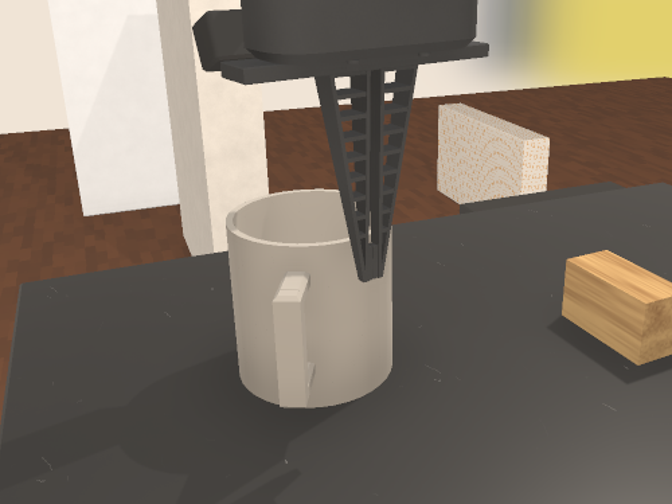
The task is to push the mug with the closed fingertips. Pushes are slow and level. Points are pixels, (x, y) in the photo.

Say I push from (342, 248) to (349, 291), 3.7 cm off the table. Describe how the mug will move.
It slides, and turns clockwise by about 15° (seen from above).
